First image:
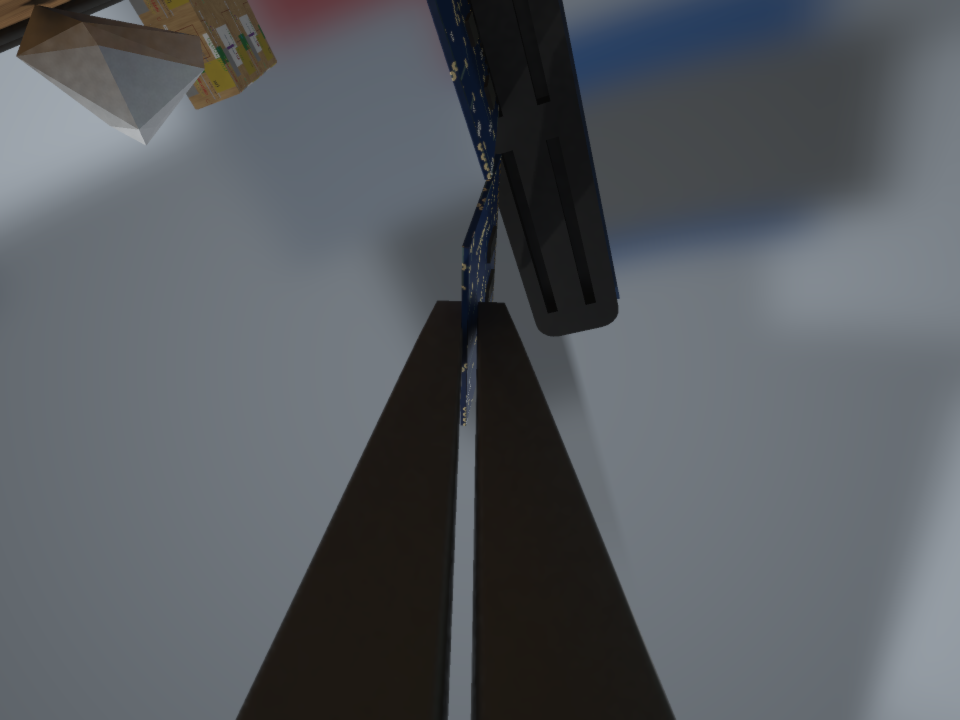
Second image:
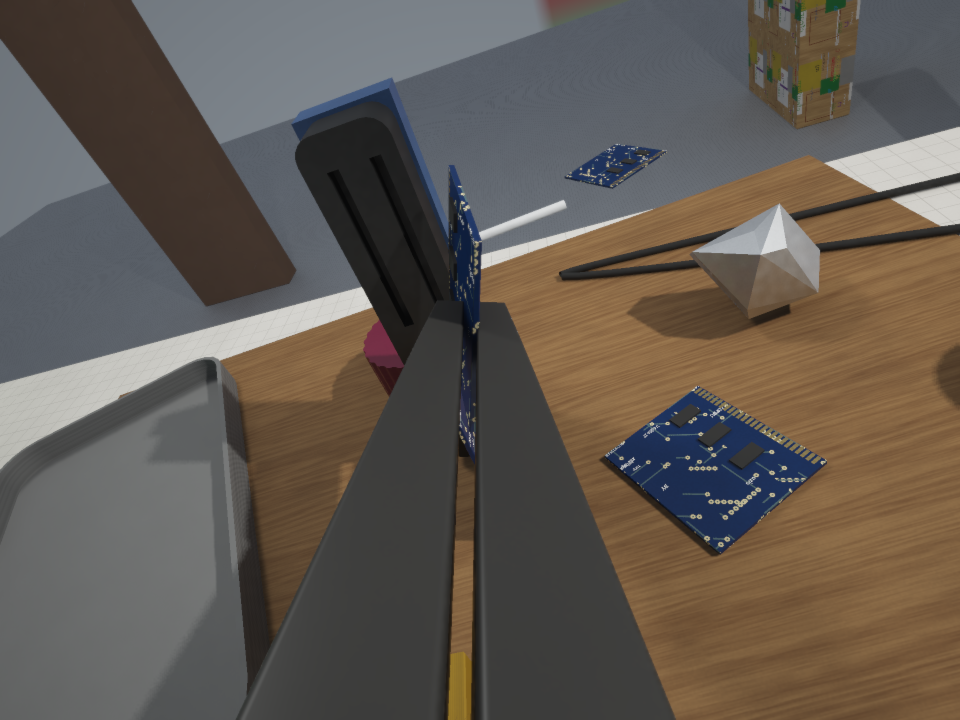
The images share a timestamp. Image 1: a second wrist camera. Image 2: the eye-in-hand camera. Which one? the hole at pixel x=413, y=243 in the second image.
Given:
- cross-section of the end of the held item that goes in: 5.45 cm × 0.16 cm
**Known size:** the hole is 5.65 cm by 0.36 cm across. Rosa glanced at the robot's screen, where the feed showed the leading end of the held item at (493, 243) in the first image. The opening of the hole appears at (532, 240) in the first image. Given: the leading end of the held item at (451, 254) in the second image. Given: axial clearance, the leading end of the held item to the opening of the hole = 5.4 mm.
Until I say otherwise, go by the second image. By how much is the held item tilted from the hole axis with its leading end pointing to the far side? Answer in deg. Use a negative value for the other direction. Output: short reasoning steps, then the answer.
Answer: Leading end at (451, 254)
30 mm back along its center line: (464, 305)
If it were straight, that would be at (452, 308)
The difference has a component of 3.3 px to the near side
At about 3.2 px/mm, that's 3.3 / 3.2 = 1.0 mm
Its back end leans asin(1.0 / 30) = 2° that way, so its leading end points to the far side
Answer: 2

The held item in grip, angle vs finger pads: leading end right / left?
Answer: left

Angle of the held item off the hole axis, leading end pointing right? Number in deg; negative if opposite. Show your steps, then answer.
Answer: Leading end at (451, 254)
30 mm back along its center line: (464, 305)
If it were straight, that would be at (452, 308)
The difference has a component of 11.3 px right
At about 3.79 px/mm, that's 11.3 / 3.79 = 3.0 mm
Its back end leans asin(3.0 / 30) = 6° that way, so its leading end points left
Answer: -6

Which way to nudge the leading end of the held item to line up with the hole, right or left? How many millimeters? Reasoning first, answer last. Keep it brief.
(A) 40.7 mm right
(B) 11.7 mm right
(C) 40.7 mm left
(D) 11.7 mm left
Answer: Leading end at (451, 254), hole at (413, 243)
Gap along the axis ≈ 5.4 mm
Pushed straight in, it lands at (451, 246)
Its miss has a component of 37.8 px right
Scale that way ≈ 3.22 px/mm
Offset = 37.8 / 3.22 = 11.7 mm
Answer: D

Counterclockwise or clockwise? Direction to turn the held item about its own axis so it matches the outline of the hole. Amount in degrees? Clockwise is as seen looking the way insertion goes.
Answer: 20 degrees counterclockwise

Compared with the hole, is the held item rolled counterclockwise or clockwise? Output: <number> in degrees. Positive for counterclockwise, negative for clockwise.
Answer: -20
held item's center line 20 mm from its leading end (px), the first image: (483, 279)
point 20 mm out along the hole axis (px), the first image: (533, 274)
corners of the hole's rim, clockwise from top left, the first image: (500, 153), (512, 150), (558, 311), (547, 313)
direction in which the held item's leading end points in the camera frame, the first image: [0.15, -0.66, 0.73]
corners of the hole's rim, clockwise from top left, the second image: (368, 158), (380, 154), (449, 313), (439, 316)
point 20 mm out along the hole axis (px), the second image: (410, 275)
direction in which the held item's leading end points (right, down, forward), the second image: [-0.16, -0.60, 0.78]
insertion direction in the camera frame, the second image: [-0.06, -0.63, 0.77]
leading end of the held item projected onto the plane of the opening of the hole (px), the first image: (494, 235)
